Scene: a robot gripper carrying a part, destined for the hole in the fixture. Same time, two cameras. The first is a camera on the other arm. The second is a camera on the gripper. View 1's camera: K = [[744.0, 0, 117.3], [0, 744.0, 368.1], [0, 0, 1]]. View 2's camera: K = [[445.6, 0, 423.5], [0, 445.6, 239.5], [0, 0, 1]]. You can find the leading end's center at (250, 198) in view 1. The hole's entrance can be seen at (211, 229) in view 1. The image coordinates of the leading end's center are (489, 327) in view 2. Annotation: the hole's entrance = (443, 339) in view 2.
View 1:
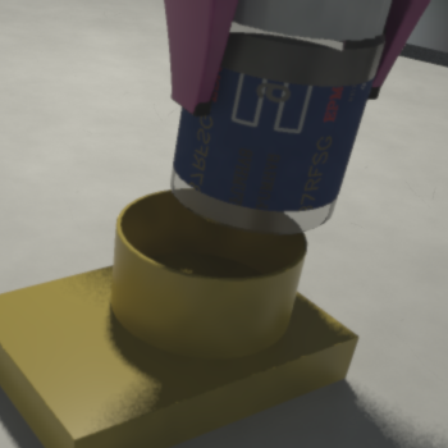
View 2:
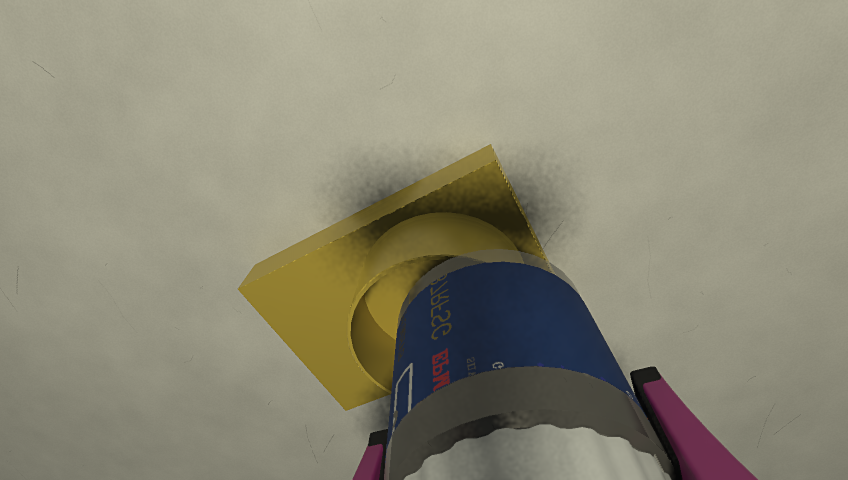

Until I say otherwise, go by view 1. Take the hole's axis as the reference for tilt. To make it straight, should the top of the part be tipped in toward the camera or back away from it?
It should be tipped 2 degrees in toward the camera.

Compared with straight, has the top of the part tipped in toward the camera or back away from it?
It has tipped 2 degrees back away from the camera.

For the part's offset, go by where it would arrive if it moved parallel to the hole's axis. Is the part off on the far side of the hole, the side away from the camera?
Yes

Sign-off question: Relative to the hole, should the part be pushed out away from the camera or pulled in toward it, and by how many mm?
In toward the camera, 15.5 mm

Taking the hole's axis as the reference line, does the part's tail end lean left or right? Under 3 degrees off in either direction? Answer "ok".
ok

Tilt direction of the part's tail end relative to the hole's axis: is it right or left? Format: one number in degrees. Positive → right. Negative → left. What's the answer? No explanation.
+2

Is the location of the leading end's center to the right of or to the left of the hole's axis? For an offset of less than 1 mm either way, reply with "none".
right

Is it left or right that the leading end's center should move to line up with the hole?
left
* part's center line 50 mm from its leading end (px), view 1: (281, 62)
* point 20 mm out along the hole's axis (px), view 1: (219, 179)
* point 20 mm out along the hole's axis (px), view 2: (442, 380)
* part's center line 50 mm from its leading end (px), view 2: (516, 460)
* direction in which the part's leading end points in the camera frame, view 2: [0.00, -0.46, 0.89]
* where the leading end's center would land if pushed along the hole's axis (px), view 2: (487, 313)
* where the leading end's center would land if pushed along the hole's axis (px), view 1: (246, 216)

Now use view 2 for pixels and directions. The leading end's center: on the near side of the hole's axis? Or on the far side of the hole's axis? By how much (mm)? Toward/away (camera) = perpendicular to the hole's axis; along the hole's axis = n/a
near side, 10.8 mm

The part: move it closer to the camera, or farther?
Farther

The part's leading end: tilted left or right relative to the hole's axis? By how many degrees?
left, 2 degrees
